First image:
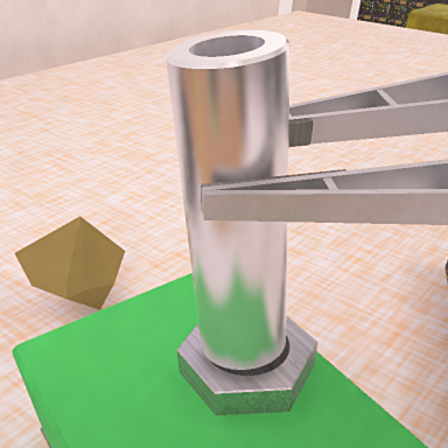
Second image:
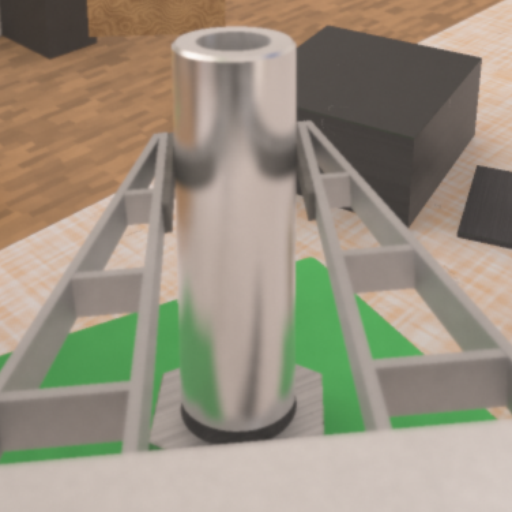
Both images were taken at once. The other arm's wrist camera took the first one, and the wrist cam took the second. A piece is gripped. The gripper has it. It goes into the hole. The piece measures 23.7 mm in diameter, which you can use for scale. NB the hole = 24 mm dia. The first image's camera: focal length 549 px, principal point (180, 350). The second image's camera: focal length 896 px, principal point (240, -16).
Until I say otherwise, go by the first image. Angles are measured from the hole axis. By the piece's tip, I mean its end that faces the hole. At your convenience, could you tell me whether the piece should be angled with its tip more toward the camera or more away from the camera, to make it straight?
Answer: Away

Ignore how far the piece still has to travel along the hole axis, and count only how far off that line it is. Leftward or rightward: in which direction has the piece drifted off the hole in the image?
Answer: Leftward

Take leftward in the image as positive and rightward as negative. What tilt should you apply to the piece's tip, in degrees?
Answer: 3°

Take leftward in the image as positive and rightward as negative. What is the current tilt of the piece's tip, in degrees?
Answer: -3°
